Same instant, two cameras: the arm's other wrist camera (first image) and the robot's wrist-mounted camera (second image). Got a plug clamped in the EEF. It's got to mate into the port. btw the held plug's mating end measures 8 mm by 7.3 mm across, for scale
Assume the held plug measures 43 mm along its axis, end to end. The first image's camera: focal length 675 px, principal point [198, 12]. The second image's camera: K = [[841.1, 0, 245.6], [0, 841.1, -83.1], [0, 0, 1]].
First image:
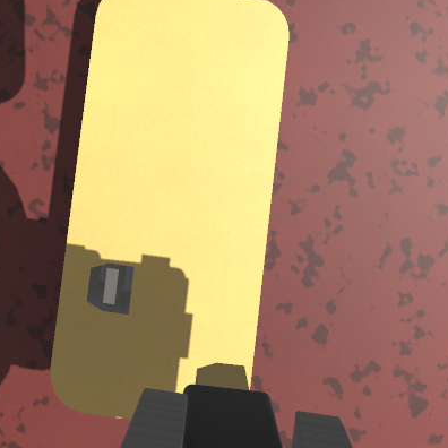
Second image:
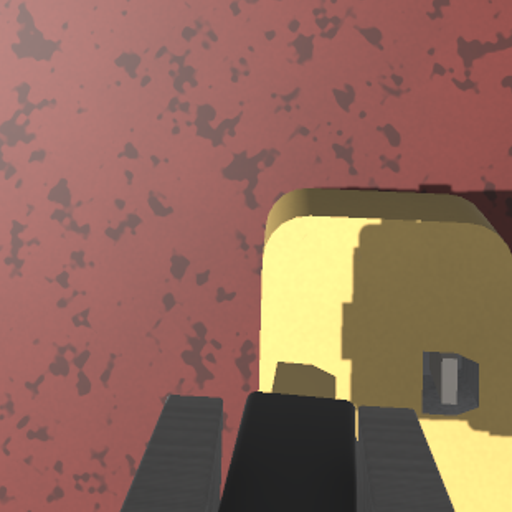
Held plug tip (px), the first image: [218, 388]
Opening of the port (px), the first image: [110, 287]
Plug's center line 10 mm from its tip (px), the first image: [221, 424]
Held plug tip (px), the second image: [306, 396]
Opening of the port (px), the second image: [450, 384]
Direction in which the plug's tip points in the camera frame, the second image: [0.13, 0.06, 0.99]
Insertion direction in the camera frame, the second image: [0.05, 0.07, 1.00]
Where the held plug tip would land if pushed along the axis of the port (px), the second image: [303, 331]
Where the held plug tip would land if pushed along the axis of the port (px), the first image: [220, 338]
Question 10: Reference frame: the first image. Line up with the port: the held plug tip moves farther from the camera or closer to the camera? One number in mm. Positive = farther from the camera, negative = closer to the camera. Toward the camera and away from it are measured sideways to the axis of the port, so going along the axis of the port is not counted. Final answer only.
-3.0
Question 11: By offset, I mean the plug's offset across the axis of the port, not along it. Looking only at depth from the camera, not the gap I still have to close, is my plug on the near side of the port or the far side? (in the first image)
It's on the far side.
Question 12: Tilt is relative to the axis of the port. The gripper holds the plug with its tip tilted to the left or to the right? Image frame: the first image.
The tip is tilted to the left.
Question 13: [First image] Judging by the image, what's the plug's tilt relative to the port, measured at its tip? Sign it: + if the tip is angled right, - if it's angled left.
-4°
